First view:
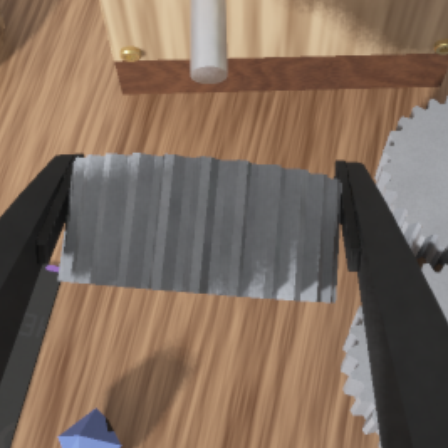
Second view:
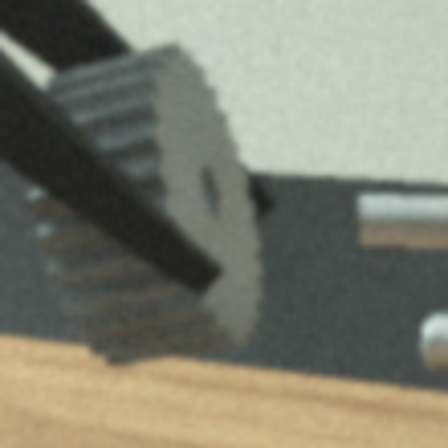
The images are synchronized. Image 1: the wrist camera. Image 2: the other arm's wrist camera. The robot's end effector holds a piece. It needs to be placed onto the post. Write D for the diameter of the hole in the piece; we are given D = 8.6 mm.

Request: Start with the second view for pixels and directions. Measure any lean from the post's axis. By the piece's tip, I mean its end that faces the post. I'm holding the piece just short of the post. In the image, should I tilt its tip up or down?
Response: Down
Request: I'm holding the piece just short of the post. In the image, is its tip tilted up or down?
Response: Up
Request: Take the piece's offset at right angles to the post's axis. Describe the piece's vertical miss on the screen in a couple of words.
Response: Too far up
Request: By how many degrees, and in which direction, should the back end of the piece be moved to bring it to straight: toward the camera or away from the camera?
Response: 9°, toward the camera
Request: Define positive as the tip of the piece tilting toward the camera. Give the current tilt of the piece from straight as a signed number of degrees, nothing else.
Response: 9
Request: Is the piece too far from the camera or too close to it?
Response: Too close to the camera, by 0.6 mm.
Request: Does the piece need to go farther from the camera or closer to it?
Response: Farther from the camera, by 0.6 mm.
